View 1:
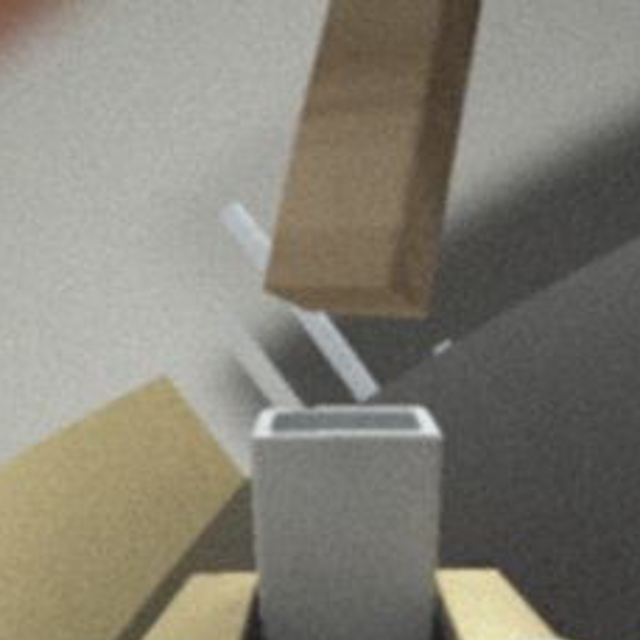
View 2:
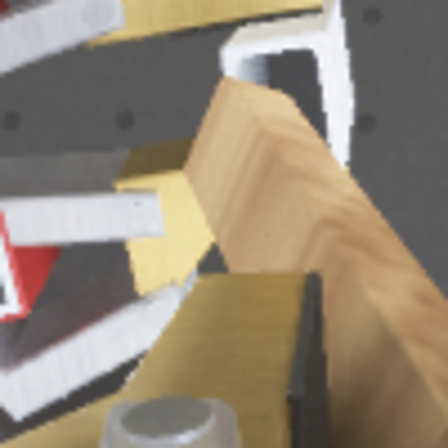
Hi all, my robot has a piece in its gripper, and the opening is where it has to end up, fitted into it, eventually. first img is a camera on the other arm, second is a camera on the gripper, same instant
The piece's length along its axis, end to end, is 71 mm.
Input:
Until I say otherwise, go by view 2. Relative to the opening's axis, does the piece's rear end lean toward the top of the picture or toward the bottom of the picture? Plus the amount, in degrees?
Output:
Down, 8.7°
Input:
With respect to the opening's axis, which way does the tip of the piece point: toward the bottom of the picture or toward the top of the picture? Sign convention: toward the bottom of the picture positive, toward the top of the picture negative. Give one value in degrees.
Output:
-8.7
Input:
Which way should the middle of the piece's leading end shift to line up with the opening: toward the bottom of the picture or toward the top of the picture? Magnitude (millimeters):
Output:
Up, 0.4 mm
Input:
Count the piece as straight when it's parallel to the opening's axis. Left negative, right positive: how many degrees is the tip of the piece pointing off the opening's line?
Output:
-18.3°
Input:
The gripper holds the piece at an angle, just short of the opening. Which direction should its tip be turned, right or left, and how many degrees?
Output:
Right, 18.3 degrees
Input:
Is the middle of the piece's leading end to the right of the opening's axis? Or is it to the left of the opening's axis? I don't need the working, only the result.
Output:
Left
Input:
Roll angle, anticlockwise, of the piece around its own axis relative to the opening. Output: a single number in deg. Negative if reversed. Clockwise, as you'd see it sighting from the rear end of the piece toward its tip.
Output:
-32.1
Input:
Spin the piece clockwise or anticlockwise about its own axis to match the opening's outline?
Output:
Anticlockwise
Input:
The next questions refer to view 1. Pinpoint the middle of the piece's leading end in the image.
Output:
[344, 301]
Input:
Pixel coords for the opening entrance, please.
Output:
[345, 420]
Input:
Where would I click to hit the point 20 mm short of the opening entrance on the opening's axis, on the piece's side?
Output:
[344, 221]
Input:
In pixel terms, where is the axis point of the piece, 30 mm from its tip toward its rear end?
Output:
[398, 38]
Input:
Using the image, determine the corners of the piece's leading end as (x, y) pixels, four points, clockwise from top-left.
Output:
[257, 287], [388, 288], [429, 318], [308, 313]
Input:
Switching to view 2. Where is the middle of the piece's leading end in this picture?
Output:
[235, 135]
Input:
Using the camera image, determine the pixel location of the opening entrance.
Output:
[283, 108]
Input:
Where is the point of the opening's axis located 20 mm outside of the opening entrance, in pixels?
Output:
[268, 145]
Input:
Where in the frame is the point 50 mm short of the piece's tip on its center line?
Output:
[368, 351]
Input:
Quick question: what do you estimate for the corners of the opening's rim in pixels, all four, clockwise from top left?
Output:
[233, 58], [315, 45], [332, 158], [252, 170]
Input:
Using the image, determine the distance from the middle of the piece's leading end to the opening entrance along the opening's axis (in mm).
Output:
12.3 mm
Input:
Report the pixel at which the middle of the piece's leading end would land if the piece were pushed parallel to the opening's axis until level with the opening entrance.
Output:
[247, 113]
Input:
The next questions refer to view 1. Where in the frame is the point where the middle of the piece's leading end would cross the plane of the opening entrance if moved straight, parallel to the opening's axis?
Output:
[345, 430]
